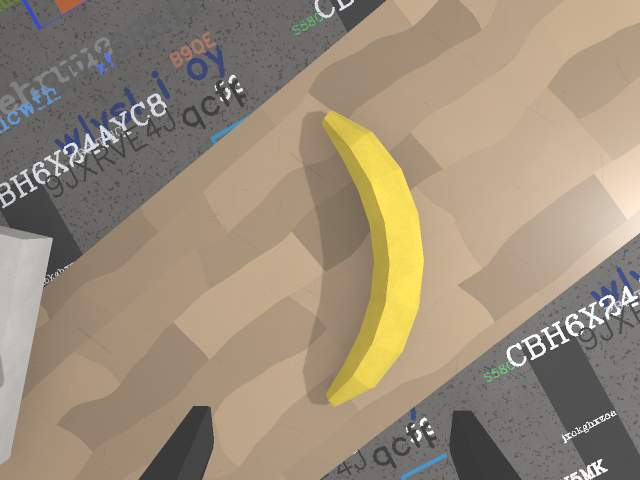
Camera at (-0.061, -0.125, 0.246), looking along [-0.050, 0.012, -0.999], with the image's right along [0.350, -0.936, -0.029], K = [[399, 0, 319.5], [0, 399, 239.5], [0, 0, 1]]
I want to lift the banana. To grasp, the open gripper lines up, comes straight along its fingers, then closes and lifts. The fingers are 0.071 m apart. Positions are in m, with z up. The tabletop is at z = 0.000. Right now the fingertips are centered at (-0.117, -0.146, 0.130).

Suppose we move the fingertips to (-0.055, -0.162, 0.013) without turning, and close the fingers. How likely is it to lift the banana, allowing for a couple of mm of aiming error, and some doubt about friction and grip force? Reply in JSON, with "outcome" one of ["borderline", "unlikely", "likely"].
{"outcome": "borderline"}

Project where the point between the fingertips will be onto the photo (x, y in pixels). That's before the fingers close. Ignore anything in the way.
(395, 235)
